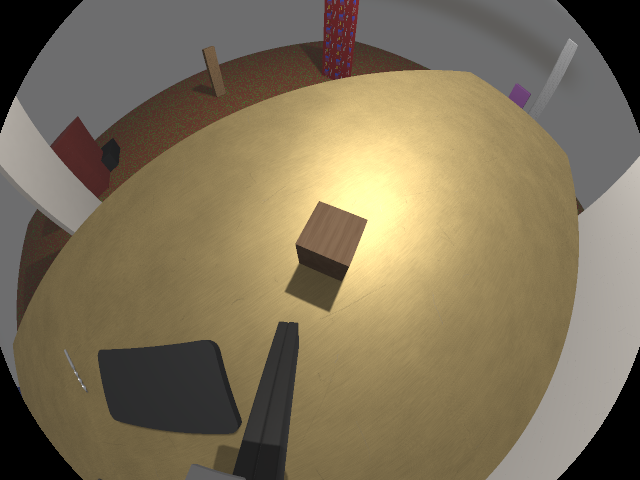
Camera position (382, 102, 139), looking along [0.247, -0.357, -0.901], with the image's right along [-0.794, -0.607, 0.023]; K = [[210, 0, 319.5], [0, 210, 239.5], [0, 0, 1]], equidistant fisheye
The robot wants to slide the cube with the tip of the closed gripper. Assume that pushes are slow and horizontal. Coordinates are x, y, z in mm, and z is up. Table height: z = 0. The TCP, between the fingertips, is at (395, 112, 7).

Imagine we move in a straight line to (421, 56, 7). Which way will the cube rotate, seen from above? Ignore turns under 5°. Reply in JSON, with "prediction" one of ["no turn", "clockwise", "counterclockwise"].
{"prediction": "clockwise"}

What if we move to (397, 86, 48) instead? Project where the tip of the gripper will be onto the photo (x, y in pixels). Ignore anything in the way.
(310, 284)

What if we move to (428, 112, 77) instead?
(193, 263)

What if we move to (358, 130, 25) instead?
(318, 399)
